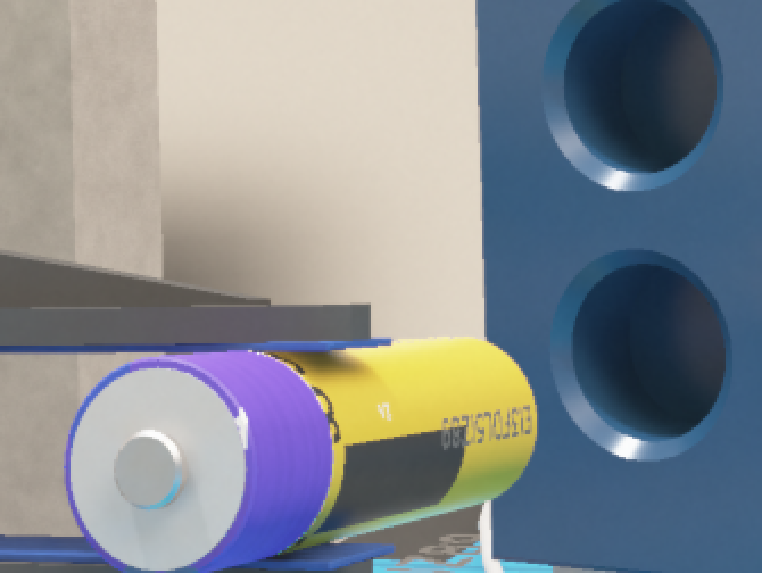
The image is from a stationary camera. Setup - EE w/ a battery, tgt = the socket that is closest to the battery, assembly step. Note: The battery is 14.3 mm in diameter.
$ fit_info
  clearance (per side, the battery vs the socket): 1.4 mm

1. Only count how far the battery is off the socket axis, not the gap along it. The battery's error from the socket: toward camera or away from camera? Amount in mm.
Away from camera, 1.8 mm.
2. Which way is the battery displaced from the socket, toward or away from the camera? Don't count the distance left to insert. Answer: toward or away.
away
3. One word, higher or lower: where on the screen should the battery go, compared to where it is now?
higher
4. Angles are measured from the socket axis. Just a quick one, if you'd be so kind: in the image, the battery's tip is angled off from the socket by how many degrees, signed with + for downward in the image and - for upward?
+1.9°
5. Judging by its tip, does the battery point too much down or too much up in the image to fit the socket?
down
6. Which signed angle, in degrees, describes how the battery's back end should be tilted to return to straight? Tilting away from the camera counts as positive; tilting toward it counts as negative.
+12.4°
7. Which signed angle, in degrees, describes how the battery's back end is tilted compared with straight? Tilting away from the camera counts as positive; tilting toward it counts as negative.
-12.4°
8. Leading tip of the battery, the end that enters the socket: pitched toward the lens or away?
Away
